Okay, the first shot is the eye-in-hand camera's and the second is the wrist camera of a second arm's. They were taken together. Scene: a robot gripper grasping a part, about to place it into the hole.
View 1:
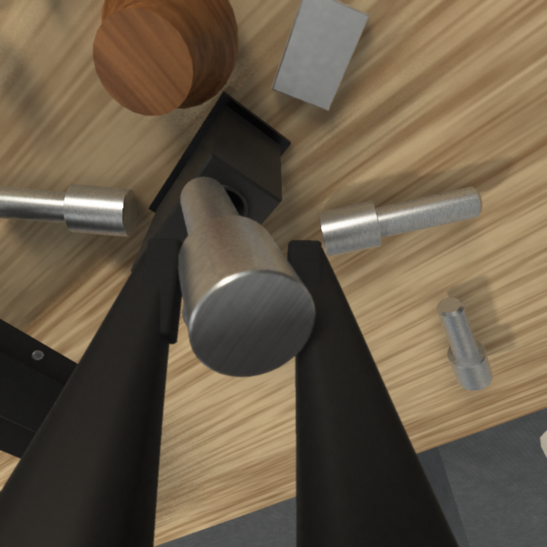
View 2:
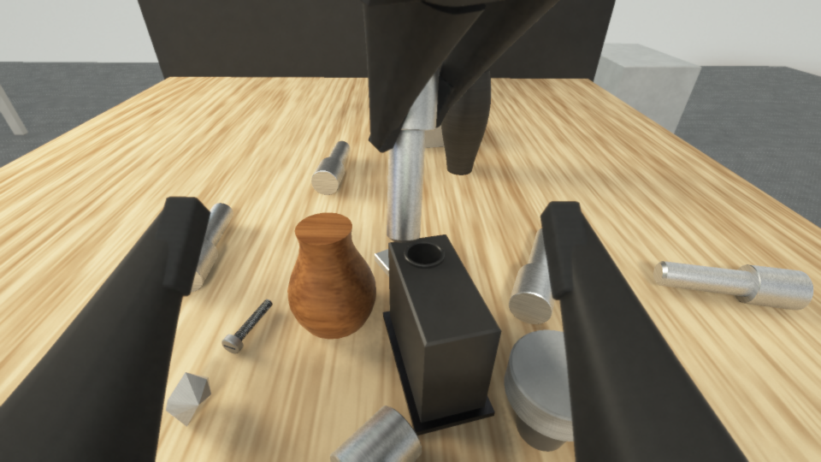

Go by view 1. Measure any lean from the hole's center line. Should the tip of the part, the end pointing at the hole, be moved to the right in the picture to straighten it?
Yes
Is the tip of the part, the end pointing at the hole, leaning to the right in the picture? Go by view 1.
No
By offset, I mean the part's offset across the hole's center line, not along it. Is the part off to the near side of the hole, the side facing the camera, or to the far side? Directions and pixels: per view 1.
near
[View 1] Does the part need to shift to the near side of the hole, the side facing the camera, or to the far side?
far
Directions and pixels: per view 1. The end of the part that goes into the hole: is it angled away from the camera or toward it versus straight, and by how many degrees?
Away from the camera, 14°
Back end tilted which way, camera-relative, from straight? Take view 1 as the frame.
Toward the camera.
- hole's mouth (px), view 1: [222, 209]
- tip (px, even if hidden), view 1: [203, 197]
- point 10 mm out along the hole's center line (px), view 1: [220, 222]
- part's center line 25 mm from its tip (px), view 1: [212, 222]
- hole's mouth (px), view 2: [424, 252]
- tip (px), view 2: [403, 238]
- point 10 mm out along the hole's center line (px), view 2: [425, 236]
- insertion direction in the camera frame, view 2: [-0.01, 0.82, 0.58]
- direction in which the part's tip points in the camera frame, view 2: [-0.04, 0.96, 0.29]
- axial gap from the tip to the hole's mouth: 8 mm
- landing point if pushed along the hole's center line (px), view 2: [403, 250]
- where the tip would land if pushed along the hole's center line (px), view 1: [205, 188]
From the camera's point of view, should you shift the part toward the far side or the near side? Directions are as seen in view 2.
The near side
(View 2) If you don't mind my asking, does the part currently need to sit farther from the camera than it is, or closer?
closer
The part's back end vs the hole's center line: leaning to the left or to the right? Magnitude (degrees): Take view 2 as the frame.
1 deg right
